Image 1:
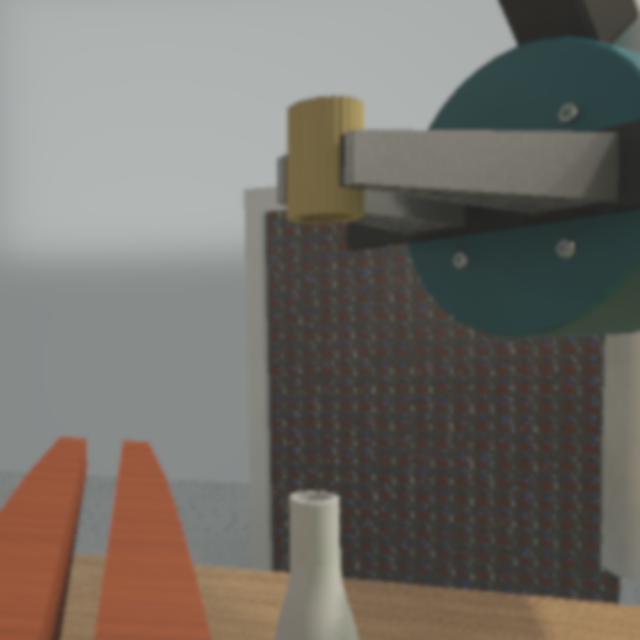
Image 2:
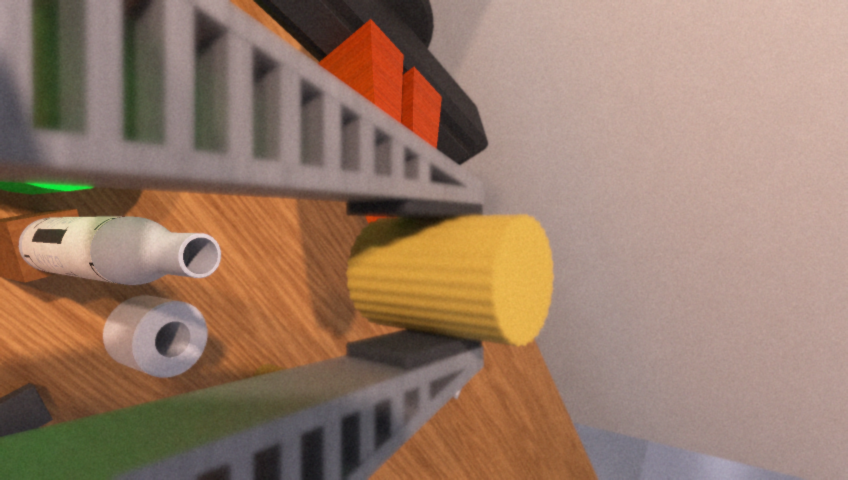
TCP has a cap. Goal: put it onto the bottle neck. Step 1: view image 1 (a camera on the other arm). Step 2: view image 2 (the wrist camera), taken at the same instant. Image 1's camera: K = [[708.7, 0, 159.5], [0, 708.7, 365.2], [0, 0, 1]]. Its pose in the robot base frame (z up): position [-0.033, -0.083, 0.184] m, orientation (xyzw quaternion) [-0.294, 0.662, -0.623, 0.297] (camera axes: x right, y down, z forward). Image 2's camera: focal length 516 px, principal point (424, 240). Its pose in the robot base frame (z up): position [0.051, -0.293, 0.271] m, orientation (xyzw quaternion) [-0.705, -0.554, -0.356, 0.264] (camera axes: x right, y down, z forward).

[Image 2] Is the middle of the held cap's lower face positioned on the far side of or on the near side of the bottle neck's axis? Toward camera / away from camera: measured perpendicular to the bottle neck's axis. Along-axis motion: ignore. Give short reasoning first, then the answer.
Image 2: leading end at (386, 270), bottle neck at (200, 255)
Image 1: leading end at (324, 217), bottle neck at (313, 497)
Let g be the gap along the axis, d the offset away from image 2's camera, and s the offset downward in image 2
s ≈ 0.2 mm
In image 2 it looks 29.7 mm out along the axis: 0.49 g + 0.87 d = 29.7
In image 1 it looks 67.9 mm out along the axis: 0.97 g - 0.12 d + 0.19 s = 67.9
Solving: g = 69.4 mm, d = -4.9 mm
Answer: near side
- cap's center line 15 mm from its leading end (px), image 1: (325, 156)
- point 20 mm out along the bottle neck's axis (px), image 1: (312, 417)
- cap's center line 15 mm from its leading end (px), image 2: (457, 275)
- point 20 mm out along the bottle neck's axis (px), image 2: (245, 259)
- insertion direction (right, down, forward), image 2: [-0.79, -0.02, 0.61]
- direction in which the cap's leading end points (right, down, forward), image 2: [-0.79, -0.01, 0.62]
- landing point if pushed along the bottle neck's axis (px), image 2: (183, 255)
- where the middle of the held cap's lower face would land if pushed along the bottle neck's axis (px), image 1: (329, 494)
